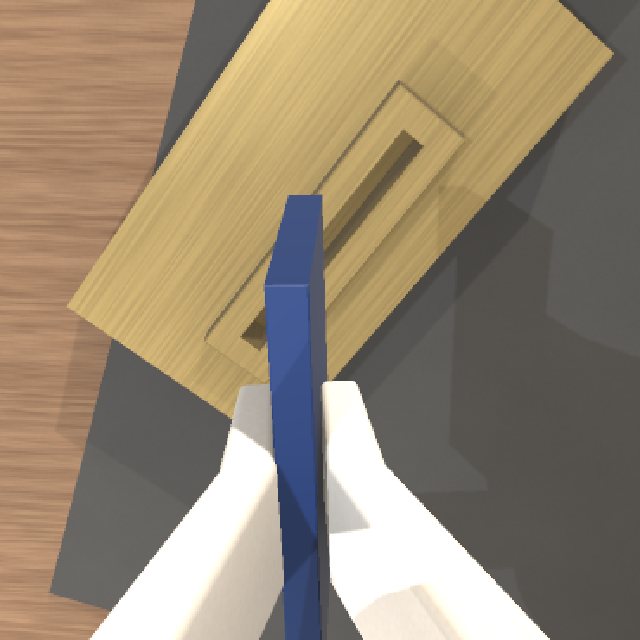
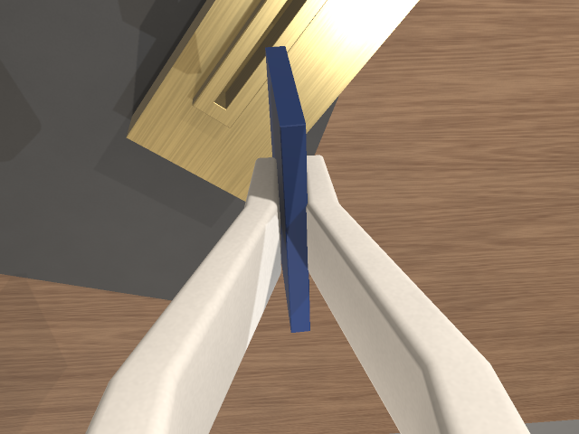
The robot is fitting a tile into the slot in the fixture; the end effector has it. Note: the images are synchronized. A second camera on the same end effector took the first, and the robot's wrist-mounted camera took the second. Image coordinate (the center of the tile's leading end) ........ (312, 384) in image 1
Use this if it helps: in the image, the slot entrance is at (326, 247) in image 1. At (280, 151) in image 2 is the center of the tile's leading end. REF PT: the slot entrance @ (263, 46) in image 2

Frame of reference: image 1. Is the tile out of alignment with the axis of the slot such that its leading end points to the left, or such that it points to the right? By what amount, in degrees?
right, 1°
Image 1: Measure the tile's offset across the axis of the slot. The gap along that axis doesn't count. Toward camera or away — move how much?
1.2 mm away from the camera.
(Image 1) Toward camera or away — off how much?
1.2 mm toward the camera.
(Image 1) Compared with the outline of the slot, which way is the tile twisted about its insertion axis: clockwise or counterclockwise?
It's twisted counterclockwise.
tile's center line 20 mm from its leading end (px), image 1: (305, 441)
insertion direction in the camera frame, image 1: [0.05, -0.52, 0.85]
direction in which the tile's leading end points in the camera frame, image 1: [0.06, -0.51, 0.86]
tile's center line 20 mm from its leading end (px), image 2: (288, 192)
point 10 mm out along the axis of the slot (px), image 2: (264, 56)
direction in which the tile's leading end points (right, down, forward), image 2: [-0.11, -0.62, 0.78]
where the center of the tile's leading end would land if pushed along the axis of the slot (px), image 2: (264, 49)
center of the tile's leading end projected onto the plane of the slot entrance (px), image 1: (324, 242)
